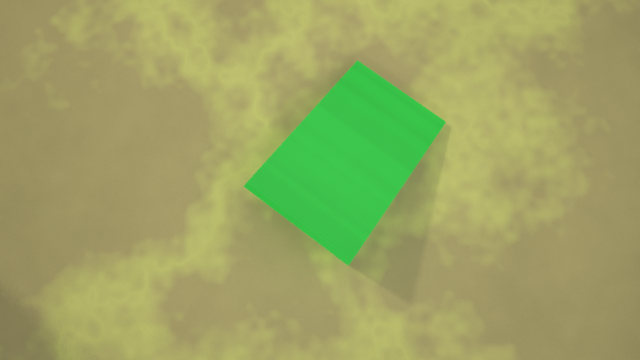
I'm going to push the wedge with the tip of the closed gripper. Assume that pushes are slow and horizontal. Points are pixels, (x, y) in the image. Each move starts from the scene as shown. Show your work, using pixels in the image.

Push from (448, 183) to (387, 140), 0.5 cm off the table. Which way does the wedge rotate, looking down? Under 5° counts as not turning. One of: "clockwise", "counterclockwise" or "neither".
Center of mass: (337, 173)
Looking along the push, its line passes 2.9 cm right of the center of mass.
Pushing on the right turns it counterclockwise.
Answer: counterclockwise

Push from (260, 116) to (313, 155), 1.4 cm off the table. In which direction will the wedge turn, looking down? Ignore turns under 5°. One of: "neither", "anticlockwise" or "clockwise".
Center of mass: (337, 173)
Looking along the push, its line passes 0.1 cm right of the center of mass.
That leaves almost no lever to turn it.
Answer: neither

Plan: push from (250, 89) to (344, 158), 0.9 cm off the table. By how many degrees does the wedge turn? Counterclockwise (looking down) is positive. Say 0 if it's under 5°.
Center of mass: (337, 173)
Looking along the push, its line passes 0.8 cm left of the center of mass.
Pushing on the left turns it clockwise.
Answer: -12

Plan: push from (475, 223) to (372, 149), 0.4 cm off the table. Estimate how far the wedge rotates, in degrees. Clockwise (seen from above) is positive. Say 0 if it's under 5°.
Center of mass: (337, 173)
Looking along the push, its line passes 2.1 cm right of the center of mass.
Pushing on the right turns it counterclockwise.
Answer: -23

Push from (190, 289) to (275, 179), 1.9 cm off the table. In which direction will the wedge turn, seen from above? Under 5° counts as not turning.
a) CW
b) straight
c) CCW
Center of mass: (337, 173)
Looking along the push, its line passes 2.0 cm left of the center of mass.
Pushing on the left turns it clockwise.
Answer: a

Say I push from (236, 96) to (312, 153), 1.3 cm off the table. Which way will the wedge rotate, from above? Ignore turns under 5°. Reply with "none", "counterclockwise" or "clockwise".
Center of mass: (337, 173)
The line of the push goes through the center of mass.
That leaves almost no lever to turn it.
Answer: none

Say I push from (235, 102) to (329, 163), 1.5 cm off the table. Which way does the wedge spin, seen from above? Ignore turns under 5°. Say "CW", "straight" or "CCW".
Center of mass: (337, 173)
Looking along the push, its line passes 0.1 cm left of the center of mass.
That leaves almost no lever to turn it.
Answer: straight

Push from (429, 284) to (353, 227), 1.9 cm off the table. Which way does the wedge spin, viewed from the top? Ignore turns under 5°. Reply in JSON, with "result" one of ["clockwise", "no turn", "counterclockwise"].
Center of mass: (337, 173)
Looking along the push, its line passes 1.7 cm left of the center of mass.
Pushing on the left turns it clockwise.
Answer: {"result": "clockwise"}
